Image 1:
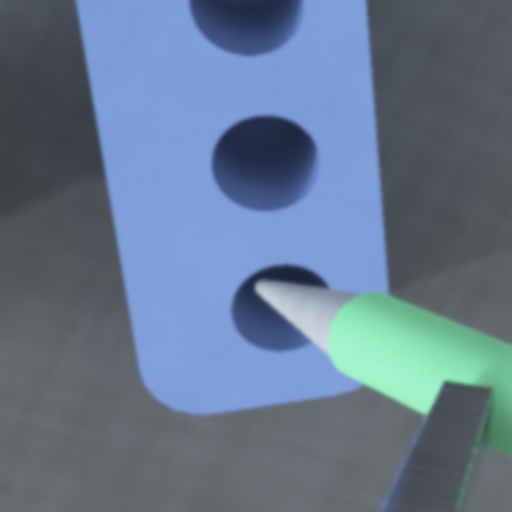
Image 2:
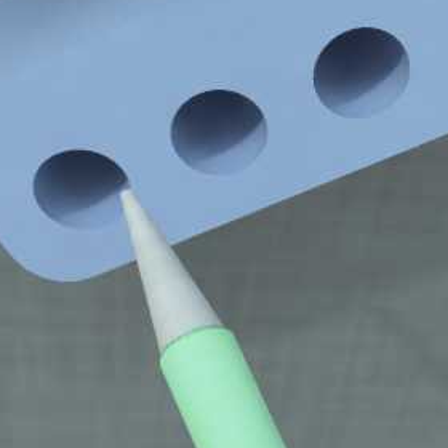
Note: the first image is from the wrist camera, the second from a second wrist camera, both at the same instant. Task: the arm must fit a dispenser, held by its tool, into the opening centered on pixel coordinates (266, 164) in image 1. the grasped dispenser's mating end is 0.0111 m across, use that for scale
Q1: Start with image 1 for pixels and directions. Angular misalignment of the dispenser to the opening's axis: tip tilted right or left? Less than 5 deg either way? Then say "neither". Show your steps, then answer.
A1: Tip at [262, 287]
50 mm back along its center line: [449, 371]
If it were straight, that would be at [279, 467]
The difference has a component of 180.5 px right
At about 8.15 px/mm, that's 180.5 / 8.15 = 22.1 mm
Its back end leans asin(22.1 / 50) = 26° that way, so its tip points left
Final answer: left

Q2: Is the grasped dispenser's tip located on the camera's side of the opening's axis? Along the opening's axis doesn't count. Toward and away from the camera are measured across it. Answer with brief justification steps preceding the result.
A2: Image 1: tip at [262, 287], opening at [266, 164]
Image 2: tip at [126, 193], opening at [219, 133]
Let g be the gap along the axis, d the offset away from image 1's camera, and s the offset to the right in image 1
s ≈ -2.6 mm
In image 1 it looks 19.2 mm out along the axis: 0.36 g + 0.93 d + 0.02 s = 19.2
In image 2 it looks 7.4 mm out along the axis: 0.53 g + 0.24 d + 0.81 s = 7.4
Solving: g = 10.4 mm, d = 16.7 mm
Final answer: no

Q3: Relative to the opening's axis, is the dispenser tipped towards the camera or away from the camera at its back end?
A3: towards
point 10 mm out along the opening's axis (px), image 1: [269, 187]
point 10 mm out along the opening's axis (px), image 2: [224, 167]
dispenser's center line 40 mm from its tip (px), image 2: [220, 402]
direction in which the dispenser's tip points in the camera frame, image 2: [-0.42, -0.87, 0.25]
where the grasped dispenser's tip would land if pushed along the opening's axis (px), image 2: [124, 157]
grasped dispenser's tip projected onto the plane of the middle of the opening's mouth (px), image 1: [259, 258]

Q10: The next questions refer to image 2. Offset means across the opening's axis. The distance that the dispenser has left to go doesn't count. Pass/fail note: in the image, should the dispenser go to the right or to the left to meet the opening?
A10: To the right

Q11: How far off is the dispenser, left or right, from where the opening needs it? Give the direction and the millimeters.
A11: 16.3 mm left

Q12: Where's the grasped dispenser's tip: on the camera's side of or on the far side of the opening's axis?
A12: far side

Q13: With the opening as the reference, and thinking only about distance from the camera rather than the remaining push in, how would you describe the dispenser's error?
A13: Further from the camera than the target
